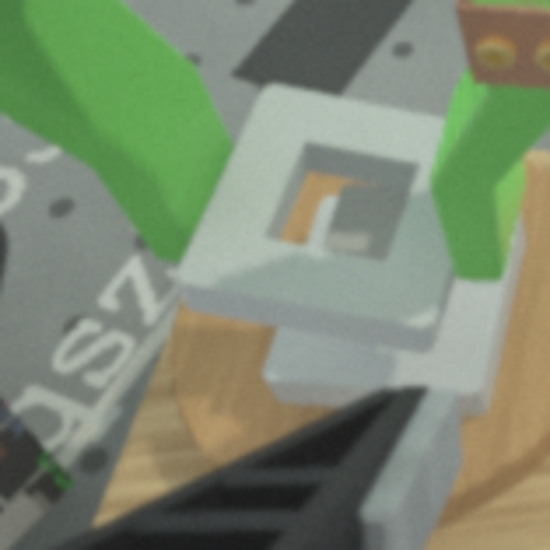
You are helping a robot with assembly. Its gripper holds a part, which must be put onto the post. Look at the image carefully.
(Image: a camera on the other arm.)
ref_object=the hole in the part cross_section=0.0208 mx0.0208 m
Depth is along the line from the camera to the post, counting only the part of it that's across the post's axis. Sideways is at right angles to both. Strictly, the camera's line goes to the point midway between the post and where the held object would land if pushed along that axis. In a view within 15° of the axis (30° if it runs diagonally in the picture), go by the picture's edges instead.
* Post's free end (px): (370, 217)
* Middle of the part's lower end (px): (346, 229)
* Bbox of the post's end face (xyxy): [321, 183, 418, 253]
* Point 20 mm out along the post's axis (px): (347, 155)
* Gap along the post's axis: 6.6 mm
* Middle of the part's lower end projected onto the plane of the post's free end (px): (354, 248)
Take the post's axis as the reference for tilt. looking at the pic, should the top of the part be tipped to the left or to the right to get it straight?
left
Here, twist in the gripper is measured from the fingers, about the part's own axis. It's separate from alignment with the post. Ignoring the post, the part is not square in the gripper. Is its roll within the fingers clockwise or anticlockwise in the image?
Clockwise
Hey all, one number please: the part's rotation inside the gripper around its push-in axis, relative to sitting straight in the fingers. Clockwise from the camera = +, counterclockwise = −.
3°
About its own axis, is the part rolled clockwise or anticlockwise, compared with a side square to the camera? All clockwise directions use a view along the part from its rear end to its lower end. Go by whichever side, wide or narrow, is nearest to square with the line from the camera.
Clockwise
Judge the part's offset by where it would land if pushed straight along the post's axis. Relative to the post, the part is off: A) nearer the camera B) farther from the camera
A
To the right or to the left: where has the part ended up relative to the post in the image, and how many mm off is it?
To the left, 4.6 mm
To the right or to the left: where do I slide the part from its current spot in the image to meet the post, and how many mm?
To the right, 4.6 mm
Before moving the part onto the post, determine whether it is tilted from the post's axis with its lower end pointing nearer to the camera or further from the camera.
Further
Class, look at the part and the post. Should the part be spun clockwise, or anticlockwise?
anticlockwise
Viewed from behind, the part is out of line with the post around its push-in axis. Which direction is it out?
Clockwise
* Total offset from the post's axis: 7.0 mm
